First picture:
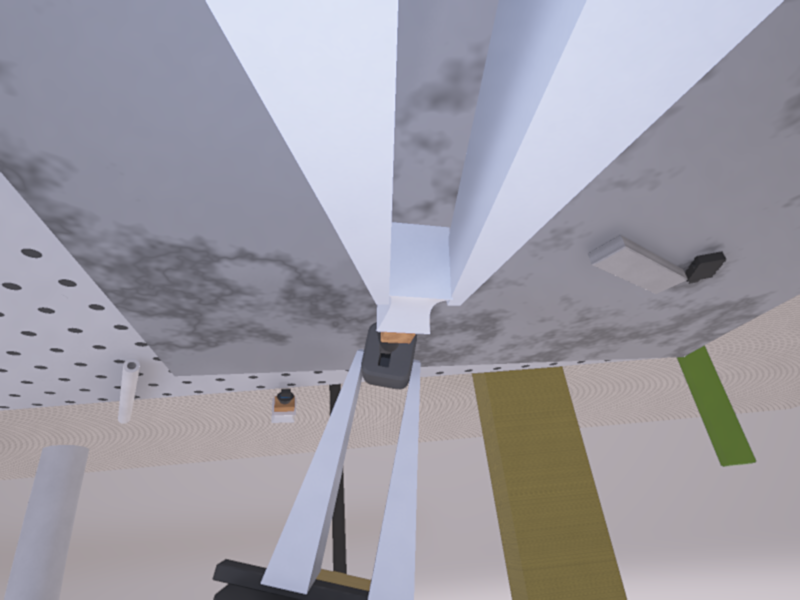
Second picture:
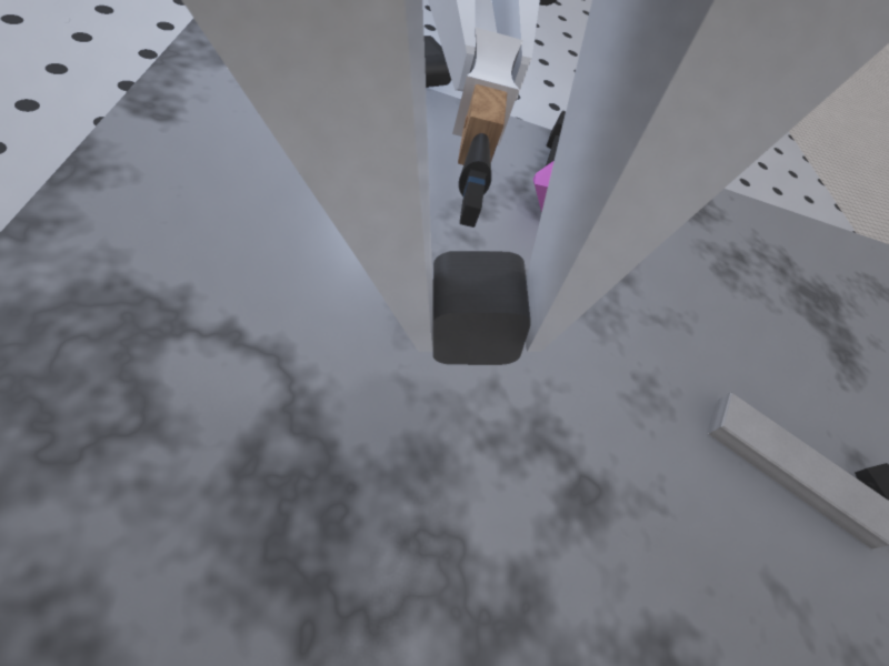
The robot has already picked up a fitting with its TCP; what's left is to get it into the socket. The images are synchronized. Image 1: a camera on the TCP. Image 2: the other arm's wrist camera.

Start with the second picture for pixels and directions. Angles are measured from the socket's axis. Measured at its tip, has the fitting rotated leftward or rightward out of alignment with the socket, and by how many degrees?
Leftward, 7°
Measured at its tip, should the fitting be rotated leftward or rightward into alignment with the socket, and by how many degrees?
Rightward, 7°
